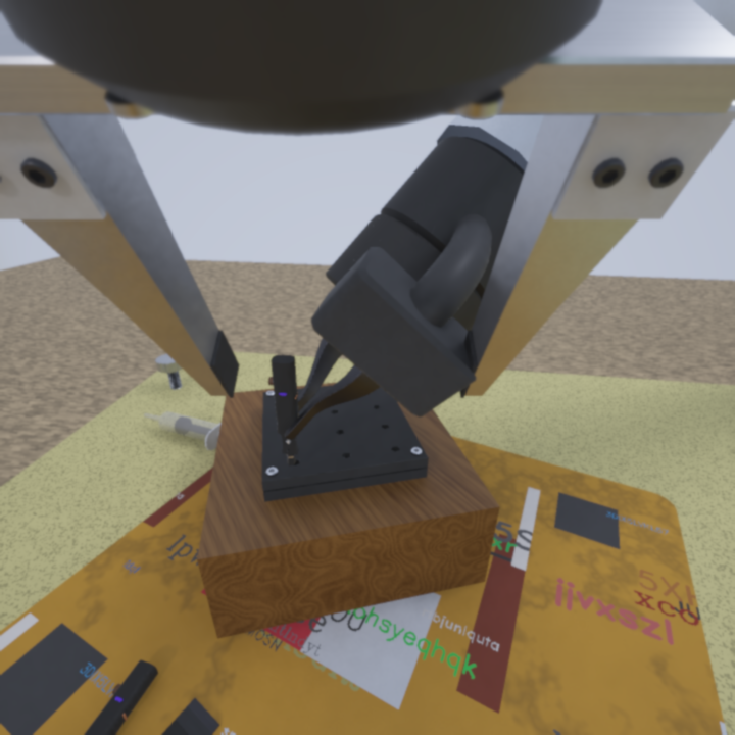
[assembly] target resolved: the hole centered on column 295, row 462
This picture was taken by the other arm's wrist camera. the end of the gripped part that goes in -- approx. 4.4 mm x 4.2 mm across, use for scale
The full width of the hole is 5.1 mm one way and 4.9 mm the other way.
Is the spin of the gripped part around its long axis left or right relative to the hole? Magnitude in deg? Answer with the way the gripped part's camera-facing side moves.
Can't tell exactly from this view: probably between 50° left and 2° left. A closer look or another angle would help.
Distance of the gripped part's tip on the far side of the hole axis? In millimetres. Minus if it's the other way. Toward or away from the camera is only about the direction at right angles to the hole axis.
-8.8
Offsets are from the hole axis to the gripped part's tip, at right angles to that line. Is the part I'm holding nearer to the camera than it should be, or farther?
It's nearer than it should be.
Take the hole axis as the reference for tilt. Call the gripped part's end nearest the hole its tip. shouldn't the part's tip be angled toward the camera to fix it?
yes
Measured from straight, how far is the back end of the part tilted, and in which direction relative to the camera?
2°, toward the camera
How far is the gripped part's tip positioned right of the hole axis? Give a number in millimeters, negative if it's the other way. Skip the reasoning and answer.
-2.1
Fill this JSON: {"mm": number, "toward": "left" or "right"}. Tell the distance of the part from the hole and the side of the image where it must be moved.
{"mm": 2.1, "toward": "right"}
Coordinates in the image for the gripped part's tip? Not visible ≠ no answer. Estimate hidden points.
(291, 463)
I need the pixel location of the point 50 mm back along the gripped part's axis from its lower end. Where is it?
(284, 382)
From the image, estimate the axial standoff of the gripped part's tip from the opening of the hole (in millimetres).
6.7 mm
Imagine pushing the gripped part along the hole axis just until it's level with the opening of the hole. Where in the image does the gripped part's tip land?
(292, 473)
